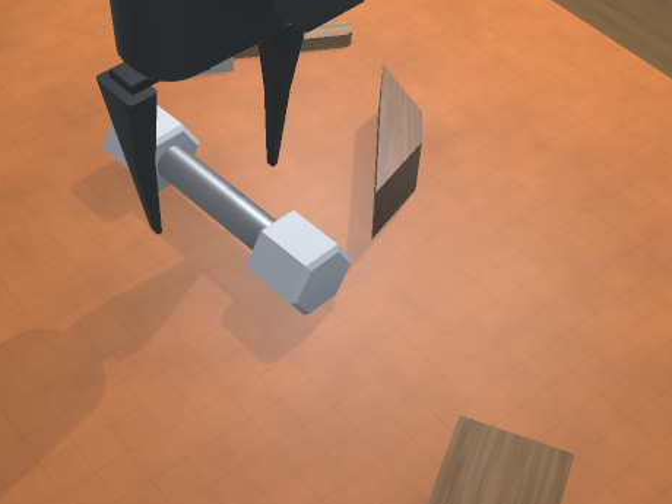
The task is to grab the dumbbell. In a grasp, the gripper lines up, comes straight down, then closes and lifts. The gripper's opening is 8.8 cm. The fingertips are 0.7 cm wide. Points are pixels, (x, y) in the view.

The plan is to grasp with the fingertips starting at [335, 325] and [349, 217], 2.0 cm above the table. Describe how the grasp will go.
It slips out as the fingers close.
